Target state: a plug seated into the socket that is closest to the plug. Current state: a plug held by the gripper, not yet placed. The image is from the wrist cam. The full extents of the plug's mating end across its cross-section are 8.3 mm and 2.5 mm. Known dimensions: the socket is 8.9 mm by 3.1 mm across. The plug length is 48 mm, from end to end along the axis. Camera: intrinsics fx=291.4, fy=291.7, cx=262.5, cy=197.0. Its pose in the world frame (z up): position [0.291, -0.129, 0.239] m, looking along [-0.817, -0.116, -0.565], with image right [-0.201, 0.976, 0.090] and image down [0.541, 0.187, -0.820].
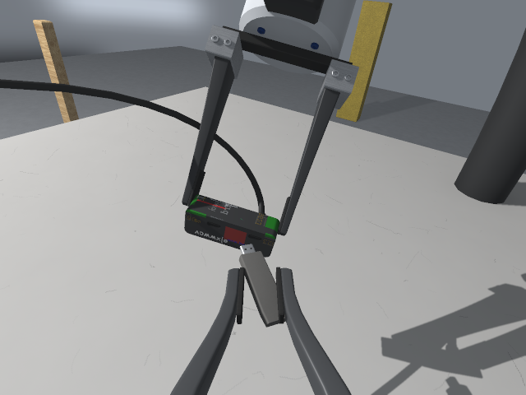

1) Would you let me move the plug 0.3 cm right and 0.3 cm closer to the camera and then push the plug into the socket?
No. Swing the plug's back end 34.8° left, pivoting on its tip. Then make that move, and push it straight in.
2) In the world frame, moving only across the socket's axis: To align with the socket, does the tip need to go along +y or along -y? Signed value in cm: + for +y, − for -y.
0.4
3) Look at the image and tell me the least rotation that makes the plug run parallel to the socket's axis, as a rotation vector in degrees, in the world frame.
[-2, -8, -34]
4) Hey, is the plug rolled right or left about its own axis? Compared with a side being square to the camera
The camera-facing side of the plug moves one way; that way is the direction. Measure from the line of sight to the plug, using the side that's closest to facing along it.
Right
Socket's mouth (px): (254, 237)
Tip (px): (246, 245)
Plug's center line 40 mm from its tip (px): (271, 307)
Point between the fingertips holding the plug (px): (260, 271)
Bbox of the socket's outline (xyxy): [247, 234, 261, 240]
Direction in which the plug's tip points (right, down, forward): [-0.37, -0.68, 0.63]
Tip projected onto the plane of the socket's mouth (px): (248, 239)
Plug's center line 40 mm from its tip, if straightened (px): (225, 303)
